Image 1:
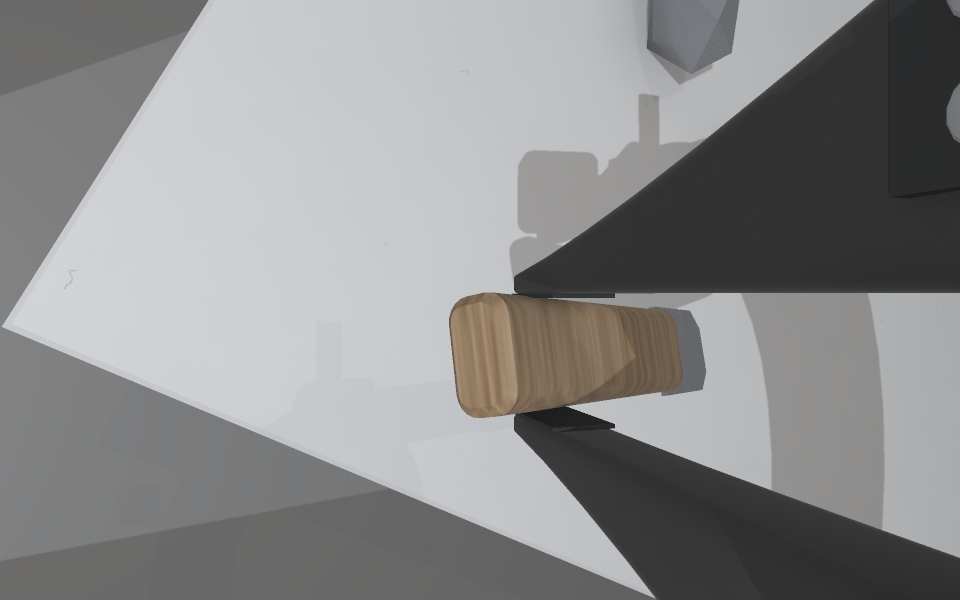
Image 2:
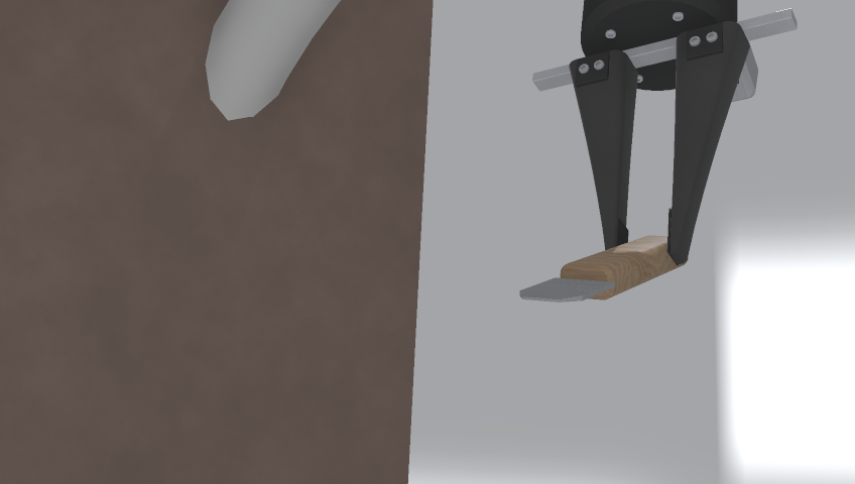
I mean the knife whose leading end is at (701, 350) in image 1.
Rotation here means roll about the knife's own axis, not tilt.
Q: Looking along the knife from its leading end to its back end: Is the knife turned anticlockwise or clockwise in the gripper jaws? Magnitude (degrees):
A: clockwise, 10°

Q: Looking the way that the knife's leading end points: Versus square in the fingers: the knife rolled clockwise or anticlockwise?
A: anticlockwise
